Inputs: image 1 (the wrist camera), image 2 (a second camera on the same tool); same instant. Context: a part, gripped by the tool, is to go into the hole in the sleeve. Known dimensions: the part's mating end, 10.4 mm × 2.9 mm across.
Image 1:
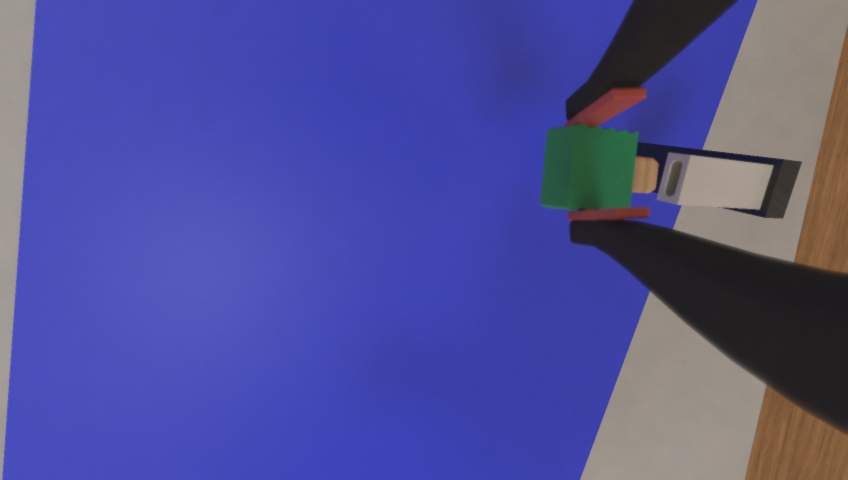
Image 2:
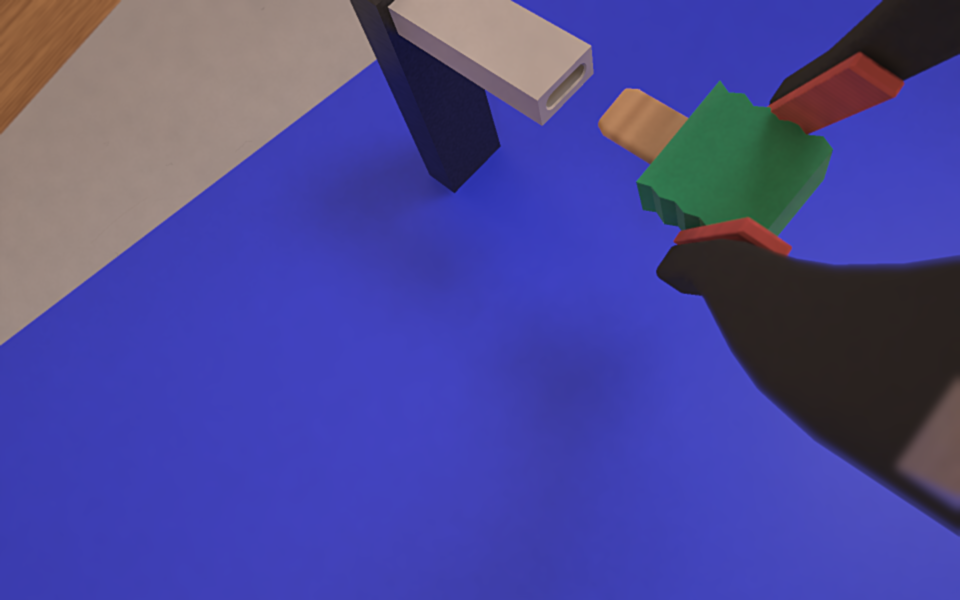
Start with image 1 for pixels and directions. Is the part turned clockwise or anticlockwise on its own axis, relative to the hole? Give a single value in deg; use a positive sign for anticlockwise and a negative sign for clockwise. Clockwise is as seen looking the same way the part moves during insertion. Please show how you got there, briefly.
Across its leading end, its midline runs from (652, 190) to (655, 161)
Matched to the hole, that would run from (650, 190) to (657, 161)
So it's rolled about 9° anticlockwise
Answer: 9

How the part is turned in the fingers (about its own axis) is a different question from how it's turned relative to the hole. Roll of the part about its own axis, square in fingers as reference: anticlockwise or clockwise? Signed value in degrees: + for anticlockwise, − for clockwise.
-6

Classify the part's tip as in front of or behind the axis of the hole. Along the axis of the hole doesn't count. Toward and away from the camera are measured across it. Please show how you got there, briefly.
Image 1: leading end at (653, 176), hole at (672, 178)
Image 2: leading end at (612, 107), hole at (566, 86)
Let g be the gap along the axis, d the offset away from image 1's camera, and s the offset downward in image 1
s ≈ -0.1 mm
In image 1 it looks 5.1 mm out along the axis: 0.62 g + 0.79 d = 5.1
In image 2 it looks 9.1 mm out along the axis: 0.89 g + 0.42 d + 0.19 s = 9.1
Solving: g = 11.4 mm, d = -2.5 mm
Answer: in front
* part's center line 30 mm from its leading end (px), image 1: (574, 168)
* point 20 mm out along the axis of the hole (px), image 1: (625, 174)
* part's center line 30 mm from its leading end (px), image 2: (756, 193)
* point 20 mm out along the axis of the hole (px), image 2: (651, 137)
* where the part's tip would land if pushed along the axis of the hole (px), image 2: (564, 78)
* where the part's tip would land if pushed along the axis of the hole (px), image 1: (680, 178)
